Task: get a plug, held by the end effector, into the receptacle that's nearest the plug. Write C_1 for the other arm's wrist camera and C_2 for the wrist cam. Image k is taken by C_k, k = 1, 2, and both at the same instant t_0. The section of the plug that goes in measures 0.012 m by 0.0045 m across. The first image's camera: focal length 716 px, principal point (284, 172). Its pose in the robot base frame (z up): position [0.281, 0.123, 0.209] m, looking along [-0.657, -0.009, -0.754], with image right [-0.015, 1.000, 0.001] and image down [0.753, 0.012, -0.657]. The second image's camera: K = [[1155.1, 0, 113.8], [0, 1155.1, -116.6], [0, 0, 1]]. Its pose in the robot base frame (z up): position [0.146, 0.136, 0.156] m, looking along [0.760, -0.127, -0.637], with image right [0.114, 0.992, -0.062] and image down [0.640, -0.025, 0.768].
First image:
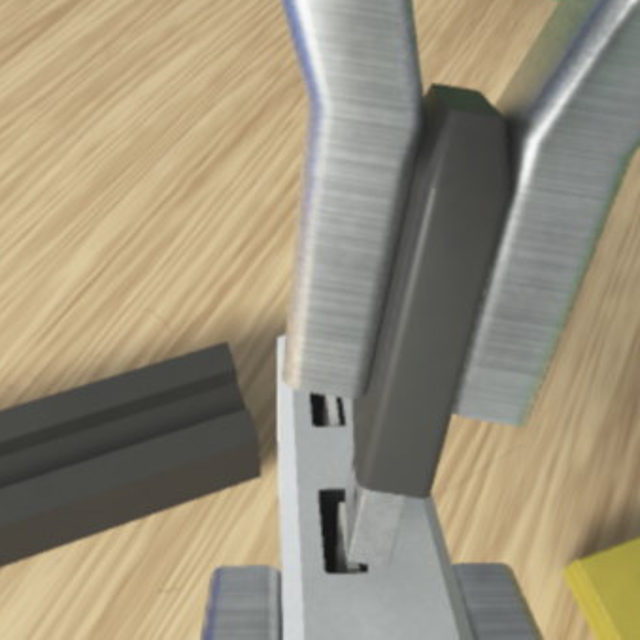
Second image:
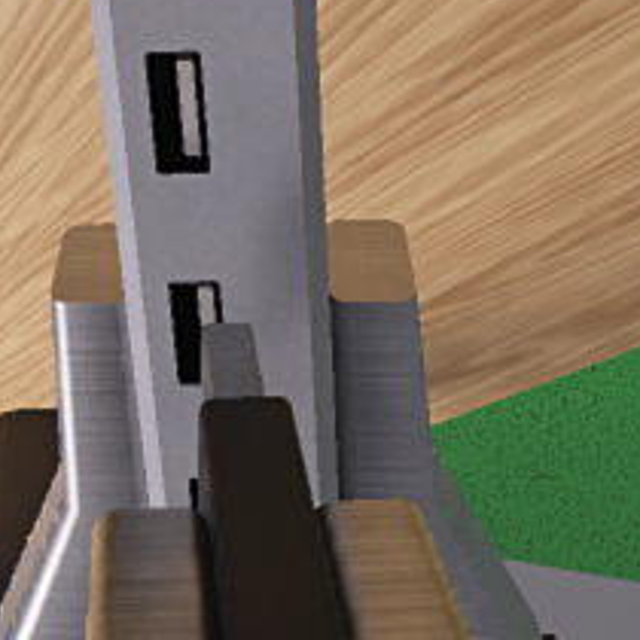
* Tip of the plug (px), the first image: (365, 522)
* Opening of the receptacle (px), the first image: (341, 528)
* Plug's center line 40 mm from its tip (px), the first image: (442, 195)
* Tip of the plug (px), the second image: (225, 374)
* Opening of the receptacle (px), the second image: (198, 334)
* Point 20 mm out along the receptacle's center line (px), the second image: (187, 518)
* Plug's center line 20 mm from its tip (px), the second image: (256, 567)
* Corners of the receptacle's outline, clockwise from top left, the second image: (167, 281), (220, 280), (228, 386), (178, 385)
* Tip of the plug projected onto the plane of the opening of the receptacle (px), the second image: (225, 351)
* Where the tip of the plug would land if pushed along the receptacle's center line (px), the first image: (364, 541)

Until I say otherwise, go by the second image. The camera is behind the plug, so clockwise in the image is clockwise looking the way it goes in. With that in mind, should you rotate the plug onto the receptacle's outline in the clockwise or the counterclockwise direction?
Rotate it in the counterclockwise direction.

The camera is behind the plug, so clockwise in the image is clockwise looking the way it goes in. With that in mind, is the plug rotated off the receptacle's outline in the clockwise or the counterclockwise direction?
It's rotated off in the clockwise direction.

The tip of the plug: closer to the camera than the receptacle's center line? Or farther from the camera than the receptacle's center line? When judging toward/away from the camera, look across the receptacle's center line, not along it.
Farther

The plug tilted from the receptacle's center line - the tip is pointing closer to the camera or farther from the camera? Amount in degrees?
Farther, 1.5°
